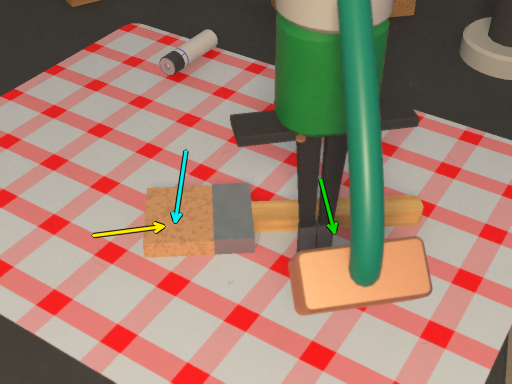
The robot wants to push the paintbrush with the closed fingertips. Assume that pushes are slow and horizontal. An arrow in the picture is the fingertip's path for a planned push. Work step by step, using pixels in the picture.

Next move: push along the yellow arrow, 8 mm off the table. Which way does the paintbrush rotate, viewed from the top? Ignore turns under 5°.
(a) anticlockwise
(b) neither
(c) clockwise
Center of mass: (250, 216)
Path: (93, 235) to (163, 226)
The line of the push goes through the center of mass.
That leaves almost no lever to turn it.
Answer: b
